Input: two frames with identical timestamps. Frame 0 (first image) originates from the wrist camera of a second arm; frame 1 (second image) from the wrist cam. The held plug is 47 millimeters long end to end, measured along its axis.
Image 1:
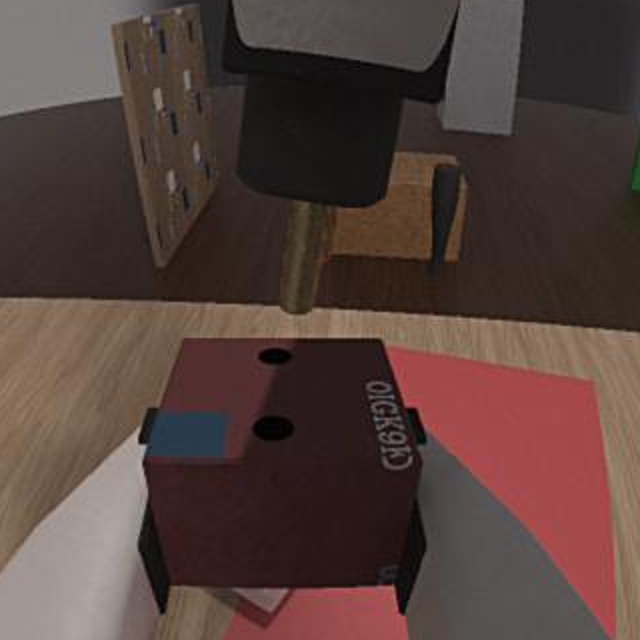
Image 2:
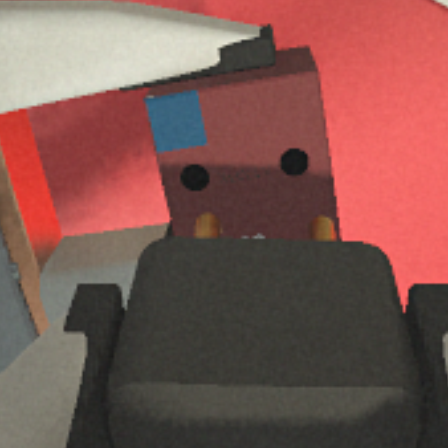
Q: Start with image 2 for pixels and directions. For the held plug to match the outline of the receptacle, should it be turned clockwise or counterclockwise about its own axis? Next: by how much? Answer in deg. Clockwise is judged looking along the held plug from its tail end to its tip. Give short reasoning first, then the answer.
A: Across its tip, its midline runs from (196, 222) to (333, 226)
Matched to the receptacle, that would run from (197, 233) to (332, 214)
So it's rolled about 11° clockwise
=> Counterclockwise, 11 degrees
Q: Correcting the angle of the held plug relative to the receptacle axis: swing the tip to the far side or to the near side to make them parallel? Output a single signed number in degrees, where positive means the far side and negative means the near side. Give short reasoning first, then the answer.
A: Tip at (264, 224)
30 mm back along its center line: (264, 342)
If it were straight, that would be at (266, 319)
The difference has a component of 24.2 px to the far side
At about 6.31 px/mm, that's 24.2 / 6.31 = 3.8 mm
Its tail end leans asin(3.8 / 30) = 7° that way, so its tip points to the near side
=> 7
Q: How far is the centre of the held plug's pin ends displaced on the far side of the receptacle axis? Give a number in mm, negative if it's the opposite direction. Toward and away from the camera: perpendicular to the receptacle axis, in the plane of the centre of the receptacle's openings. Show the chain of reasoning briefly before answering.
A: Image 2: tip at (264, 224), receptacle at (244, 169)
Image 1: tip at (306, 280), receptacle at (274, 388)
Let g be the gap along the axis, d the offset away from image 2's camera, and s the offset to the right in image 2
s ≈ 3.9 mm
In image 2 it looks 9.0 mm out along the axis: 0.34 g + 0.94 d - 0.04 s = 9.0
In image 1 it looks 14.8 mm out along the axis: 0.83 g - 0.11 d + 0.54 s = 14.8
Solving: g = 15.8 mm, d = 4.0 mm
=> 4.0
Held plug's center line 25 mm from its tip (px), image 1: (335, 99)
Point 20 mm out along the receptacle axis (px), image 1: (273, 259)
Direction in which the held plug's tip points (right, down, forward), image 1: [-0.12, 0.84, 0.53]
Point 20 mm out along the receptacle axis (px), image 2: (241, 212)
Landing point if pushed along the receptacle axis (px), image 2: (264, 189)
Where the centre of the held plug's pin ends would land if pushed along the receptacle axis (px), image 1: (304, 377)
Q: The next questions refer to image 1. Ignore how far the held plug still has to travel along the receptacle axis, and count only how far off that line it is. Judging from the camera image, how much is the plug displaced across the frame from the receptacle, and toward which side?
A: 4.5 mm toward the right
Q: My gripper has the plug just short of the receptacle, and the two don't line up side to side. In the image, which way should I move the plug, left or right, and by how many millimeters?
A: Left, 4.5 mm
